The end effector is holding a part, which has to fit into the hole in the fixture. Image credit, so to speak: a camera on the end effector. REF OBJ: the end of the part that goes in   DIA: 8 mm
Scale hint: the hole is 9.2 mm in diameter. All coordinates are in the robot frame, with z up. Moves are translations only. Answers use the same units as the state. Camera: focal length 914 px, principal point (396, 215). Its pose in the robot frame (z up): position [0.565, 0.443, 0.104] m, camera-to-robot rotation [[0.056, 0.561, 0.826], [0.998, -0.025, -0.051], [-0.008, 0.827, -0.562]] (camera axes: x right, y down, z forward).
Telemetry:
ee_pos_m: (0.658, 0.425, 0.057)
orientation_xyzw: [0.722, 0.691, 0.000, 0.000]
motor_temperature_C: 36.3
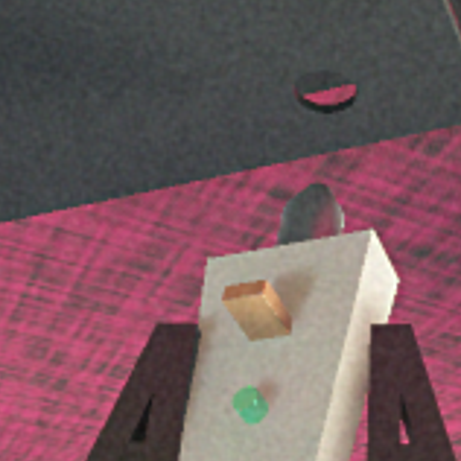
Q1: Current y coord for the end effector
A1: 0.425
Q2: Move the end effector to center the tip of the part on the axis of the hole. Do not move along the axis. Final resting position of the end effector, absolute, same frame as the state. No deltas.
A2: (0.658, 0.425, 0.057)
